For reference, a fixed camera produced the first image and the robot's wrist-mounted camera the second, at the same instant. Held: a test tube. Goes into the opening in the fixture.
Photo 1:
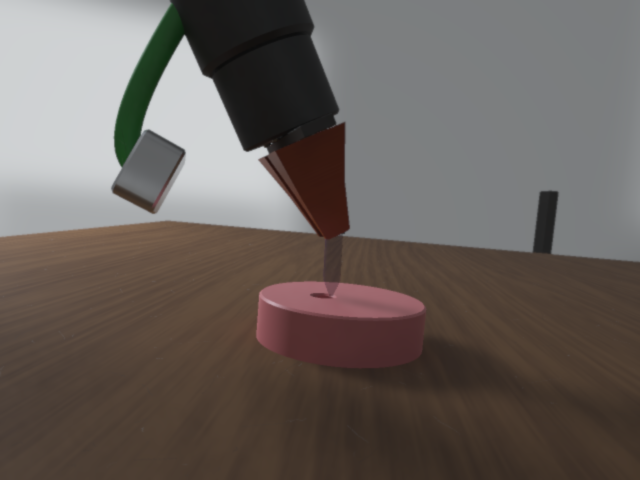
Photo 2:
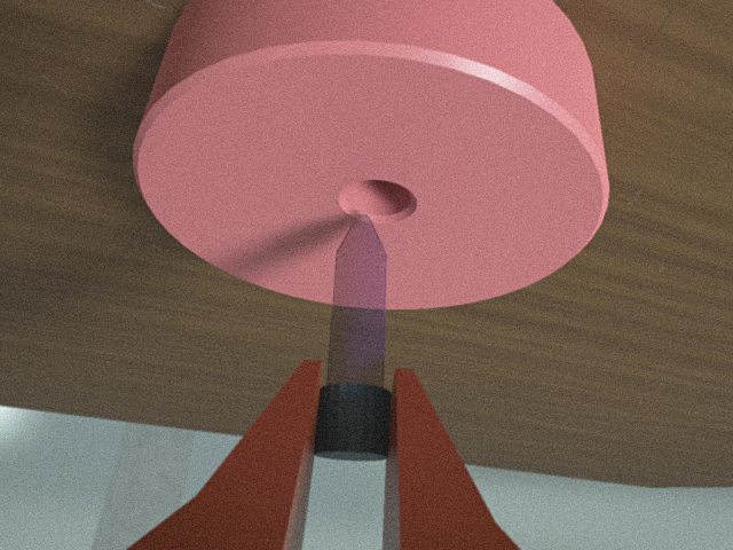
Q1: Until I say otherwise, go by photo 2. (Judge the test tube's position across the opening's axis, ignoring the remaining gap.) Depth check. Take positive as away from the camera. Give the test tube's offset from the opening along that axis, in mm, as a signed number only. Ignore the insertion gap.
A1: +4
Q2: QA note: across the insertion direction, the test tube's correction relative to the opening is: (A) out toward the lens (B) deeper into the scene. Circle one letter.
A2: A
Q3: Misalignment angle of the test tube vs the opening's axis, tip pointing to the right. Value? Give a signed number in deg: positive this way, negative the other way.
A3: -2
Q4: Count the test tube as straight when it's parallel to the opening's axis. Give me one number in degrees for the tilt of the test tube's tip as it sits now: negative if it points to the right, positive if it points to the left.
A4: +2°
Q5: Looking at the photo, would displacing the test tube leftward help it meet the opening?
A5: No
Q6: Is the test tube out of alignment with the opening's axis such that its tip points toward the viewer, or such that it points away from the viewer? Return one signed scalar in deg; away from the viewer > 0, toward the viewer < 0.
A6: 1
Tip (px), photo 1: (331, 295)
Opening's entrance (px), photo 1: (323, 295)
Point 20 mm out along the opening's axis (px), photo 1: (325, 263)
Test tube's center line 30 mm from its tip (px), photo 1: (333, 246)
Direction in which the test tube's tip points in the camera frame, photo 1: [-0.05, 1.00, 0.05]
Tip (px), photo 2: (363, 216)
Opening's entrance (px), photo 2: (377, 203)
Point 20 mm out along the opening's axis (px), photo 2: (370, 289)
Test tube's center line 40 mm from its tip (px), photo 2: (354, 400)
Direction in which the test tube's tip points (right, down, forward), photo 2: [0.04, -0.90, 0.44]
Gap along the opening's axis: 1 mm
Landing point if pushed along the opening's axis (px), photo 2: (363, 212)
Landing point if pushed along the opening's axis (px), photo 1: (330, 296)
